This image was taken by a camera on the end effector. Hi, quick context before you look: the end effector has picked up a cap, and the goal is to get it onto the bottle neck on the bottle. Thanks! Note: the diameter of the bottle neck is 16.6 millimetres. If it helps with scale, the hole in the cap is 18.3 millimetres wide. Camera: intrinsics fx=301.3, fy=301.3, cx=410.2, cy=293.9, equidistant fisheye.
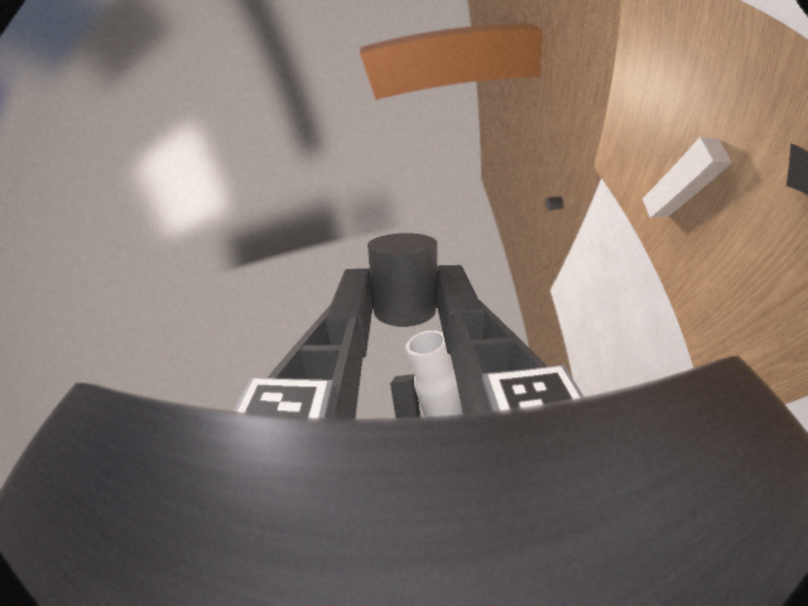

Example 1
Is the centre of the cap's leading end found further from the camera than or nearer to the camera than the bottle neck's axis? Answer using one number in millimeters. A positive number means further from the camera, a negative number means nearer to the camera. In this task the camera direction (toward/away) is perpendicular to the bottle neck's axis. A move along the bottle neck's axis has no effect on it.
-3.4
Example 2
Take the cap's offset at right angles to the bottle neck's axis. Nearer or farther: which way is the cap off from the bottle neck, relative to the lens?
Nearer
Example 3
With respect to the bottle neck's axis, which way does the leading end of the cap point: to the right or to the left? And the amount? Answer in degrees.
12° left
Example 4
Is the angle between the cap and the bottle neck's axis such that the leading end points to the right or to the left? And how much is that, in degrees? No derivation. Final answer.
12° left
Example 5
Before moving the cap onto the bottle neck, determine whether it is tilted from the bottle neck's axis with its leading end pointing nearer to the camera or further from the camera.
Further
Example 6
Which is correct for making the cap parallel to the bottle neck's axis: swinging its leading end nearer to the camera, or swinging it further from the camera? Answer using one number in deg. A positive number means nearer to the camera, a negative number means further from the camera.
+3
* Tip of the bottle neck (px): (426, 342)
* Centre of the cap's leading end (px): (404, 309)
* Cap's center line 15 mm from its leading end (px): (403, 270)
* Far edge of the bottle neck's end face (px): (422, 331)
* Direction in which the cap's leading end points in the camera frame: [0.02, 0.89, 0.46]
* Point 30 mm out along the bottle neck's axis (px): (407, 273)
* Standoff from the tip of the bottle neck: 18.3 mm
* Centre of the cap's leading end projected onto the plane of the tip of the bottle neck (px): (417, 350)
